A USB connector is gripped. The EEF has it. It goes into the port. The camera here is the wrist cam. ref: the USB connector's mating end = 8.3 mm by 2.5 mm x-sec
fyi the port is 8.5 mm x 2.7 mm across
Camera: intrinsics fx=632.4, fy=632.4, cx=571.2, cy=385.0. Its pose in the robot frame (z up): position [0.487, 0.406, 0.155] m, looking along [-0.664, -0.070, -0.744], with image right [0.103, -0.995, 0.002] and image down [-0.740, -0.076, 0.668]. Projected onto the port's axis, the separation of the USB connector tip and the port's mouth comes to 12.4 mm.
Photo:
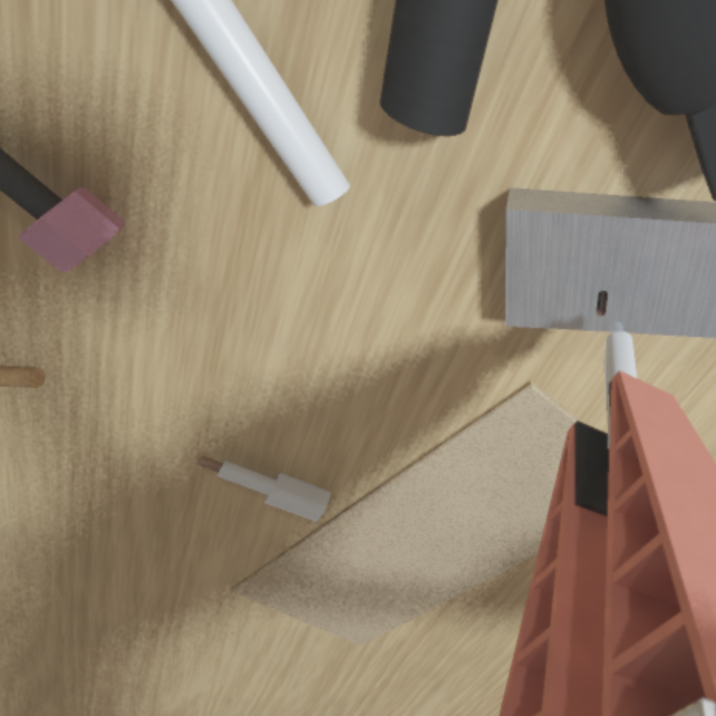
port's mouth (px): [601, 303]
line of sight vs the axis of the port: 35°
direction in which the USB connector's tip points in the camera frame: [0.00, -0.67, 0.74]
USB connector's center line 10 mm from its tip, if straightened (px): [618, 358]
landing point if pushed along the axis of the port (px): [613, 306]
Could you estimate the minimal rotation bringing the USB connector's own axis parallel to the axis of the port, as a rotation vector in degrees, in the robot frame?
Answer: [0, 0, 0]
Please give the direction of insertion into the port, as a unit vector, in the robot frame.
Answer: [0.00, 0.00, -1.00]
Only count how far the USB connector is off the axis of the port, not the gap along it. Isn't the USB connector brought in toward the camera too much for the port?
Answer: No
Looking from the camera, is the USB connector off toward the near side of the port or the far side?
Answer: Far side
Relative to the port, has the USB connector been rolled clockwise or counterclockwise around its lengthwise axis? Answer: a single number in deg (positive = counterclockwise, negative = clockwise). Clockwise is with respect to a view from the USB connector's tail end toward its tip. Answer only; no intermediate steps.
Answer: 3
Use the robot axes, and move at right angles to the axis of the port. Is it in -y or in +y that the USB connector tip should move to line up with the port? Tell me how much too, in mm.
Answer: +y, 3 mm
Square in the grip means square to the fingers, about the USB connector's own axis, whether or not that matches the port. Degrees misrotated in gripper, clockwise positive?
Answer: -29°
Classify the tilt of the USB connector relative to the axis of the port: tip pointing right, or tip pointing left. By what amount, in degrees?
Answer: 0°
